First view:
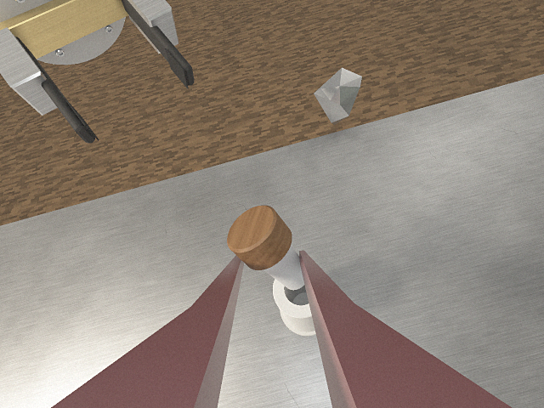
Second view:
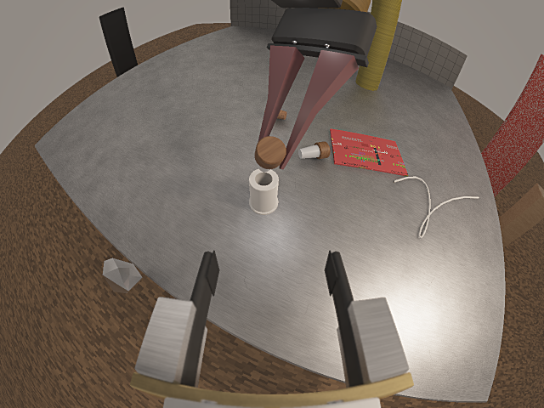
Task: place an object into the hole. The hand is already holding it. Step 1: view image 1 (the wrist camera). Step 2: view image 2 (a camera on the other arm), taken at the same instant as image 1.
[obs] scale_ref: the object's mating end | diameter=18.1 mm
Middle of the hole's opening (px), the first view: (300, 288)
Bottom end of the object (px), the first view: (296, 277)
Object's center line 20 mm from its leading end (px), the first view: (276, 255)
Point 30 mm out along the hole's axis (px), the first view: (295, 269)
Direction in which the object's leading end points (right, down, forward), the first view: [0.51, 0.65, 0.57]
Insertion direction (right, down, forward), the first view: [0.16, 0.53, 0.83]
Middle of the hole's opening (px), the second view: (263, 178)
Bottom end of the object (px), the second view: (264, 165)
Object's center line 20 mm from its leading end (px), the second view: (267, 158)
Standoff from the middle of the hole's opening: 20.5 mm
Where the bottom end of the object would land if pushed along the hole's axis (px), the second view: (264, 178)
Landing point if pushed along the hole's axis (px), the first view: (299, 289)
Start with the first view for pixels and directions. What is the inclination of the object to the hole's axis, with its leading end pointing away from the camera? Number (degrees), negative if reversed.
-19.7
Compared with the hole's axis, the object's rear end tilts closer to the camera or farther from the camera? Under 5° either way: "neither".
Farther
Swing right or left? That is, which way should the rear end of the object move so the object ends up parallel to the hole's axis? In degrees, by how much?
17.7° right
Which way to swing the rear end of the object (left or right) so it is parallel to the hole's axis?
Right
